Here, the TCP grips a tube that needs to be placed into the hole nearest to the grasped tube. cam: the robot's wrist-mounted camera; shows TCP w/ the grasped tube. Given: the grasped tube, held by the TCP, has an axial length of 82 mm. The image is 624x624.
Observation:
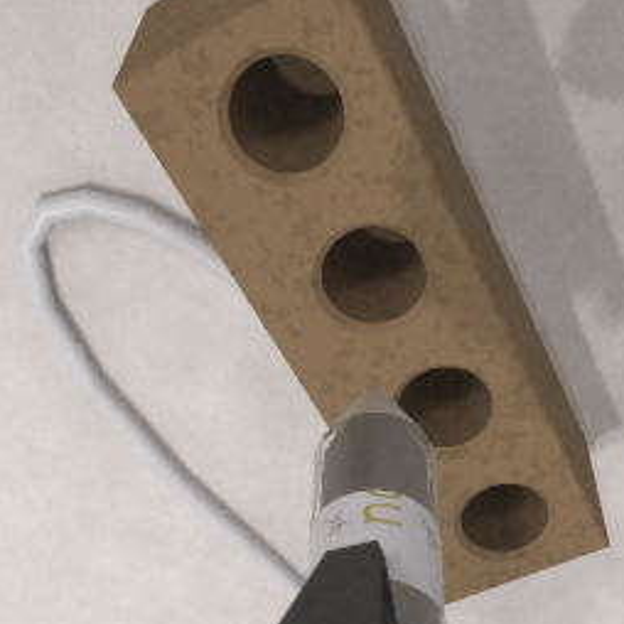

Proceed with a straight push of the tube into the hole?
Yes. It's lined up and straight, so guide it straight in.
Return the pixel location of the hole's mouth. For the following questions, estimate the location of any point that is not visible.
(373, 280)
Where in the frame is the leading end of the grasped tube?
(374, 401)
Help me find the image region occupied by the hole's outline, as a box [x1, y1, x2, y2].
[321, 230, 426, 327]
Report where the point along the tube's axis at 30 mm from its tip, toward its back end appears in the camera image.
(374, 501)
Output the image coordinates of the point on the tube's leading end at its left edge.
(360, 401)
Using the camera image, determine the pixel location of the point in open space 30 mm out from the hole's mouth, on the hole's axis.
(373, 354)
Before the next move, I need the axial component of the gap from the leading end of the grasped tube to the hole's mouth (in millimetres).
47 mm
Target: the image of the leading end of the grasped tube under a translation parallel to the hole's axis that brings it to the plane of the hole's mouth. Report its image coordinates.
(374, 279)
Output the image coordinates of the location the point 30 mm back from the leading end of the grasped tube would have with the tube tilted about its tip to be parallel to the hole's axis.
(374, 501)
